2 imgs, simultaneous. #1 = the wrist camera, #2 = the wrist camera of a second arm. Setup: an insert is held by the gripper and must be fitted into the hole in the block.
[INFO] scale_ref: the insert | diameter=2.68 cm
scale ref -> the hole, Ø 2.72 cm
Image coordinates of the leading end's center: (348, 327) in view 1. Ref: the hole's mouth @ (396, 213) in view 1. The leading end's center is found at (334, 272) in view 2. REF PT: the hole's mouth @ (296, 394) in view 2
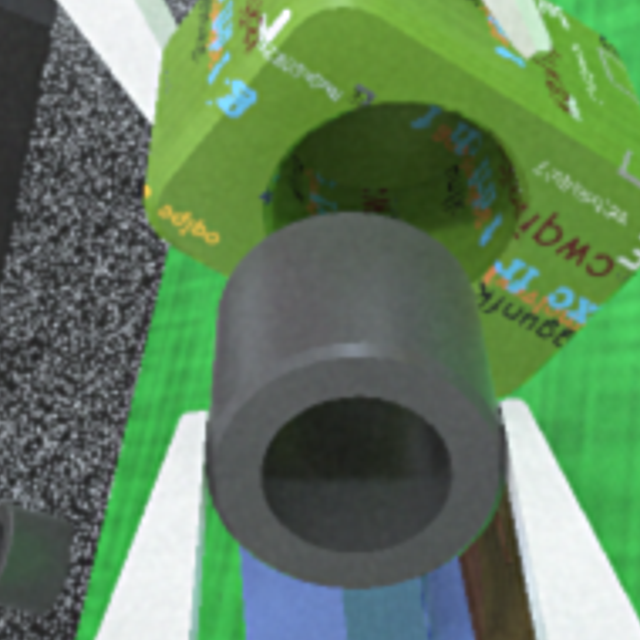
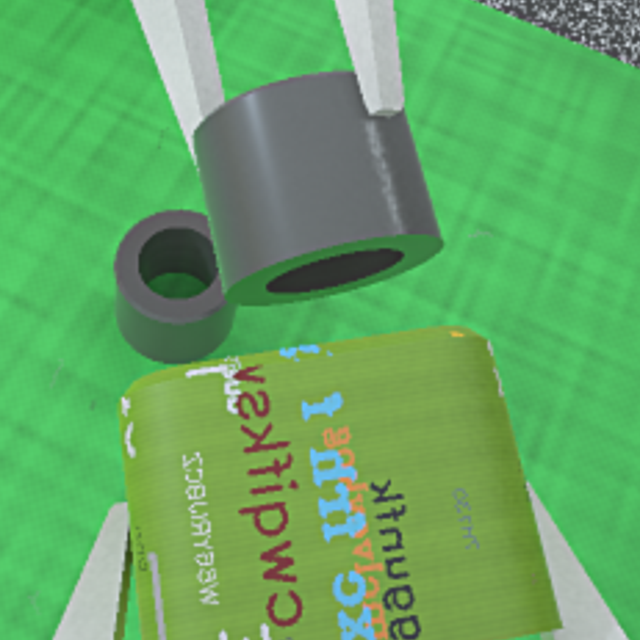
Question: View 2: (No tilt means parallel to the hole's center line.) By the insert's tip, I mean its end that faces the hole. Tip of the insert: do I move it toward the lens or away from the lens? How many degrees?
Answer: Toward the lens, 4°

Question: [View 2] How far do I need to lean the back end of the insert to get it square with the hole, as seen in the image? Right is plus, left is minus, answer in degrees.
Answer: 3°

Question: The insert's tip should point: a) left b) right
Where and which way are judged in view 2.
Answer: a

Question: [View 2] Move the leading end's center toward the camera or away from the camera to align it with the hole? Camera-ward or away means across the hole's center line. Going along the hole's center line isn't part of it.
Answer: Away

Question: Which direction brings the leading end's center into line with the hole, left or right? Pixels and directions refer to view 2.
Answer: Left

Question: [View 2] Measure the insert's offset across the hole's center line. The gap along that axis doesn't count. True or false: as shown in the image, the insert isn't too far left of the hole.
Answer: True
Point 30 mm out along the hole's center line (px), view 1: (423, 426)
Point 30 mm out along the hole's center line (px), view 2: (254, 154)
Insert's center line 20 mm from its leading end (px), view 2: (296, 117)
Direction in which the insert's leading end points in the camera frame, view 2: [0.22, 0.88, -0.42]
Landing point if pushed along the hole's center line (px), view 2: (356, 380)
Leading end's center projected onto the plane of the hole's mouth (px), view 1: (342, 244)

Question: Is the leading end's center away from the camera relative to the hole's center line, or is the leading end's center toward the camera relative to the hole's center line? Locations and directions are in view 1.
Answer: Away

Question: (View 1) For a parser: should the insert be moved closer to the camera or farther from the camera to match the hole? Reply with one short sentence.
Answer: It should be moved closer to the camera.
